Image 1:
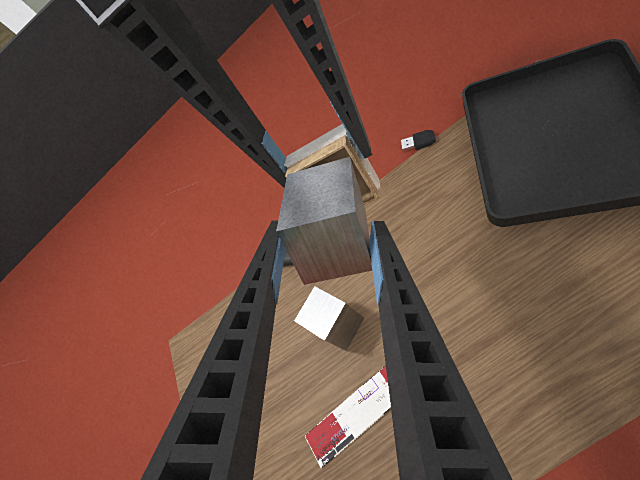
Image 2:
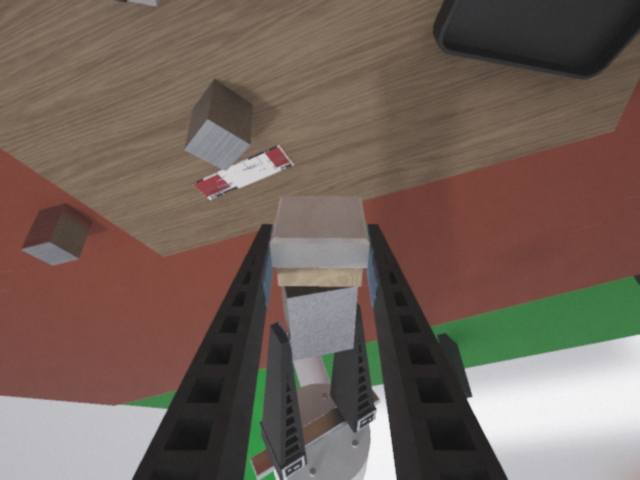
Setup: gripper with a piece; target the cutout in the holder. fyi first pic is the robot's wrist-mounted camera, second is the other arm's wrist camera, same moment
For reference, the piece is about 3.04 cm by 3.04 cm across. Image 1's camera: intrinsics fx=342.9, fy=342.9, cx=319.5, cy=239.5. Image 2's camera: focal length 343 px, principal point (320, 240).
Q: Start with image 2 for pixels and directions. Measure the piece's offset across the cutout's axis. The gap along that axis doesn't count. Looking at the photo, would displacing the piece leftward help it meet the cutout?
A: No
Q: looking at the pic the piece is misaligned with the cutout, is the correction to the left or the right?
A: to the right
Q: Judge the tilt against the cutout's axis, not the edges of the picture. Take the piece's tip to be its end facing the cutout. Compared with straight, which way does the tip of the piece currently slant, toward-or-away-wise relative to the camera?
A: Toward the camera
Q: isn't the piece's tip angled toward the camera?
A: yes
